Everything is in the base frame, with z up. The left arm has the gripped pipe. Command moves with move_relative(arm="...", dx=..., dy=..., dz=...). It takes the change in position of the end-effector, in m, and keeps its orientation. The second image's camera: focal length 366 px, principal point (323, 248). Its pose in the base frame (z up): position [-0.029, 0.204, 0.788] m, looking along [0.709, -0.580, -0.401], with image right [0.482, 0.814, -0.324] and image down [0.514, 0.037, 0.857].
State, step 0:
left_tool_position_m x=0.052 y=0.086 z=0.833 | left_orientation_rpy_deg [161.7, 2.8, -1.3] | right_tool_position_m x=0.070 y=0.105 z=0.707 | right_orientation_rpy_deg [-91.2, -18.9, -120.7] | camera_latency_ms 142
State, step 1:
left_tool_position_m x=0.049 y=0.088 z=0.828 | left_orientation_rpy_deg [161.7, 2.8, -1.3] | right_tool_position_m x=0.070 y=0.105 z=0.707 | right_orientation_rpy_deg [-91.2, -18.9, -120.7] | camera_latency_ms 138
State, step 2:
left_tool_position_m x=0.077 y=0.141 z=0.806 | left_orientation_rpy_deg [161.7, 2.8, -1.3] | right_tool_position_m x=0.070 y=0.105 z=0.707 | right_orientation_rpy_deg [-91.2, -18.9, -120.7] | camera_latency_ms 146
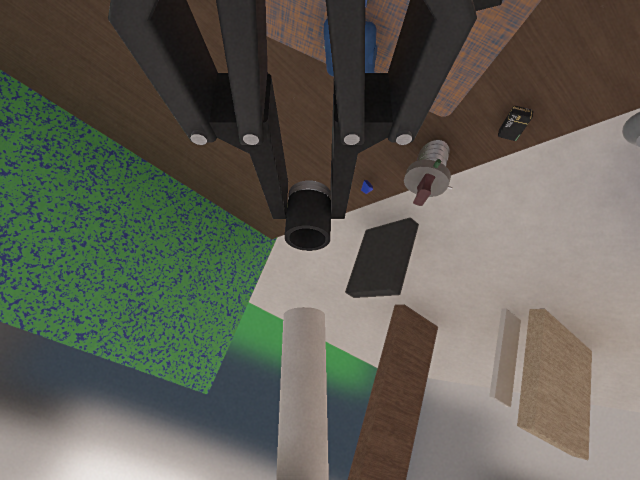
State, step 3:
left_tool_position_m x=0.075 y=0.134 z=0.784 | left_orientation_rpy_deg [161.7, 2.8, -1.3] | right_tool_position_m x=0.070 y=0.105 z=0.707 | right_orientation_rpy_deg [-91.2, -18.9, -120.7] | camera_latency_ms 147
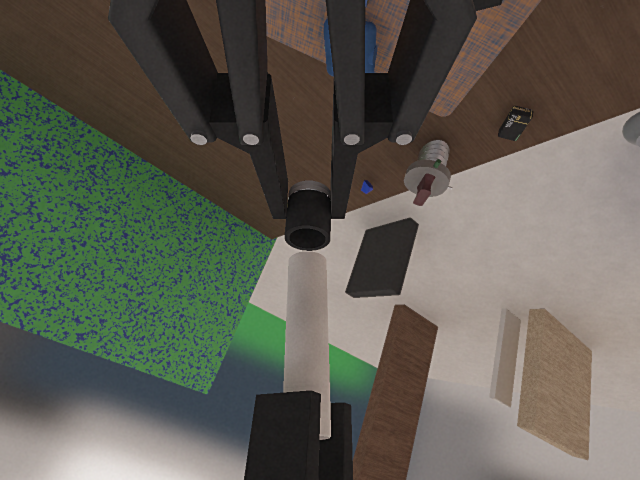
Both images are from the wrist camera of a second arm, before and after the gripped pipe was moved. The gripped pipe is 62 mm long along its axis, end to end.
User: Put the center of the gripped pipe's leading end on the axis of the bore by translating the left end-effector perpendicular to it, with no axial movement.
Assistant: move_relative(arm="left", dx=0.002, dy=-0.002, dz=0.000)
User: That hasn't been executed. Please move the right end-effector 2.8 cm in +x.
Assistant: move_relative(arm="right", dx=0.028, dy=0.000, dz=0.000)
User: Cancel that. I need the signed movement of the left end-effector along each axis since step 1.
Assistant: x=0.026 y=0.046 z=-0.044
